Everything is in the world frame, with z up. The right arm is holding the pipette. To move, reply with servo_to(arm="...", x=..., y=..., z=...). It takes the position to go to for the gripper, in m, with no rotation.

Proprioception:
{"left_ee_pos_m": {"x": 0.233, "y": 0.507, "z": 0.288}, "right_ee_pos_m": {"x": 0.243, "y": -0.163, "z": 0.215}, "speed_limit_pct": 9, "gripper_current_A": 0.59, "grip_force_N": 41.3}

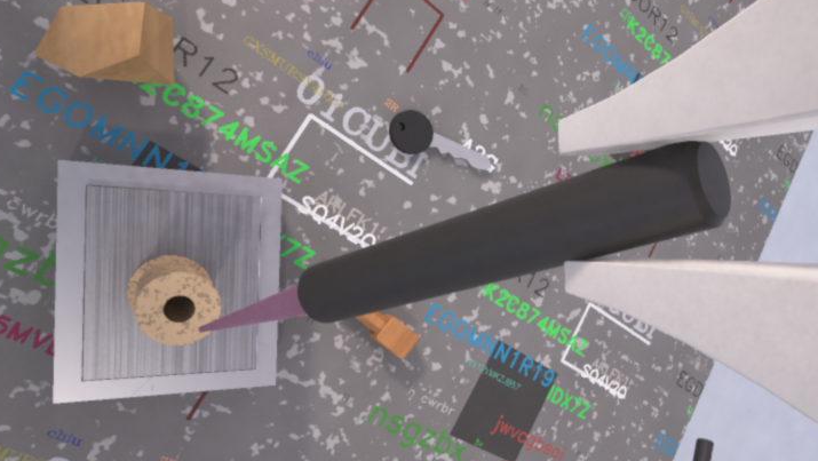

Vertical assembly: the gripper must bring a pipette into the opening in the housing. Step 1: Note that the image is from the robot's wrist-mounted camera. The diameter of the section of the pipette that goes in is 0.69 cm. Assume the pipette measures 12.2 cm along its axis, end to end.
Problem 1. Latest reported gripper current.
0.59 A
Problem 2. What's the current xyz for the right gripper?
{"x": 0.243, "y": -0.163, "z": 0.215}
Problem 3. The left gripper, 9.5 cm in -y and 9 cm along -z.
servo_to(arm="left", x=0.233, y=0.412, z=0.198)
